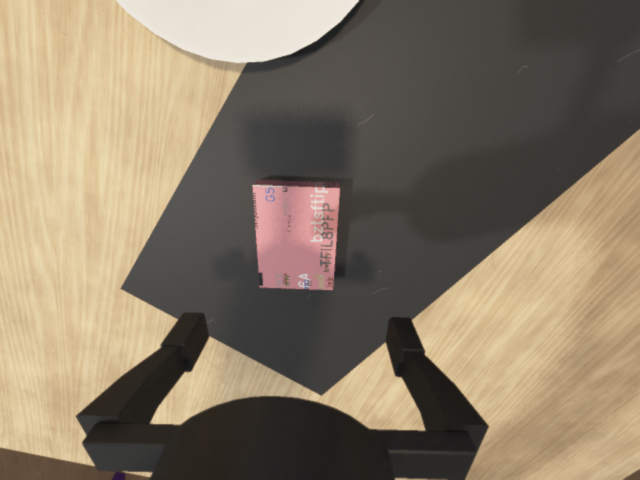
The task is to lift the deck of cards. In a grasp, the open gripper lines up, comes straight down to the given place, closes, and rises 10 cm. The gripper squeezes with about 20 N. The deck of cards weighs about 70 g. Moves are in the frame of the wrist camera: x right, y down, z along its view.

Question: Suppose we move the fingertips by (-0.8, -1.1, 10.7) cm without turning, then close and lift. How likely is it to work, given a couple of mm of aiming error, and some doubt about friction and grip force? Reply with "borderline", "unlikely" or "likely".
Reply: likely

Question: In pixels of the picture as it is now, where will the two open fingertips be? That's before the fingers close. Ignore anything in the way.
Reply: (250, 272) and (346, 275)

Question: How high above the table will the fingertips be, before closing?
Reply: 0.3 cm
